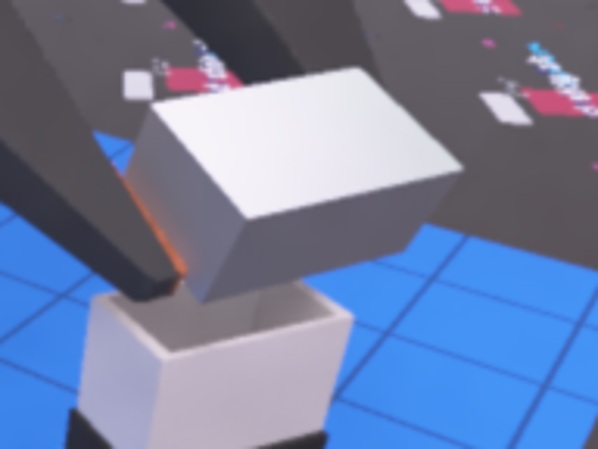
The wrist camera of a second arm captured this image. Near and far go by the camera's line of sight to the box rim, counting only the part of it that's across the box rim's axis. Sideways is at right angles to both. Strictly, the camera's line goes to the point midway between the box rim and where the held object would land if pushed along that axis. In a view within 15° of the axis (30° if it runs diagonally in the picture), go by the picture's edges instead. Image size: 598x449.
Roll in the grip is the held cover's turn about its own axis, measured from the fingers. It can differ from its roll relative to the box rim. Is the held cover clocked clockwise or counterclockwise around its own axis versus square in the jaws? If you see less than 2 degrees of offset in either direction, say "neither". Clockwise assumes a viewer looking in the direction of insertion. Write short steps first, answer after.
Across its leading end, its midline runs from (215,173) to (305,279)
Square in the fingers, that would run from (214,174) to (306,278)
So it's rolled about 1° clockwise
=> neither
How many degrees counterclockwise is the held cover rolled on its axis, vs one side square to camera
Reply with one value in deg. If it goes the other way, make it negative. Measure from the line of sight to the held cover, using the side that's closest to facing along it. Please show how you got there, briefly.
Across its leading end, its midline runs from (215,173) to (305,279)
Square to the camera, that would run from (187,190) to (332,259)
So it's rolled about 36° clockwise
=> -36
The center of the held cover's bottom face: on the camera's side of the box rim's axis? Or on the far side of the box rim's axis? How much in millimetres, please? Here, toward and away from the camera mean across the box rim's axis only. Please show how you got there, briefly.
Leading end at (258,224), box rim at (221,306)
Gap along the axis ≈ 11.7 mm
Pushed straight on, it lands at (243,294)
Its miss has a component of 15.8 px away from the camera
Scale that way ≈ 3.2 px/mm
Offset = 15.8 / 3.2 = 4.9 mm
=> 4.9 mm to the far side
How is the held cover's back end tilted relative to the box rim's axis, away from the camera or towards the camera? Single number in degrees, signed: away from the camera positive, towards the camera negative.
-13
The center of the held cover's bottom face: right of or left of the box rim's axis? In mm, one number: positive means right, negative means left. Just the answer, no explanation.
2.8
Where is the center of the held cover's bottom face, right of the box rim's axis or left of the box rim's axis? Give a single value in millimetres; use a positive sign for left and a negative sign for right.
-2.8
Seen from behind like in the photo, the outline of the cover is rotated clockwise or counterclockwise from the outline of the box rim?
counterclockwise
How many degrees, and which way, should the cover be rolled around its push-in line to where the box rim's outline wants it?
3° clockwise.
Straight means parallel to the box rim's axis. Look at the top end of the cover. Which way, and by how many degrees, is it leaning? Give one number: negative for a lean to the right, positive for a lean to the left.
-13°
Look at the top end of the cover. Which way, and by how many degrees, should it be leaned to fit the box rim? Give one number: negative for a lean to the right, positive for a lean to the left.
+13°
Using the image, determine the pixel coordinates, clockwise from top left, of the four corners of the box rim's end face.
(91,296), (271,259), (354,316), (162,360)
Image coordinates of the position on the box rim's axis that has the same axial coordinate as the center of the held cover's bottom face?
(235,235)
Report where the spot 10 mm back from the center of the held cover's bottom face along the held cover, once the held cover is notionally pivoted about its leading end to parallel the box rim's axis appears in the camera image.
(272,160)
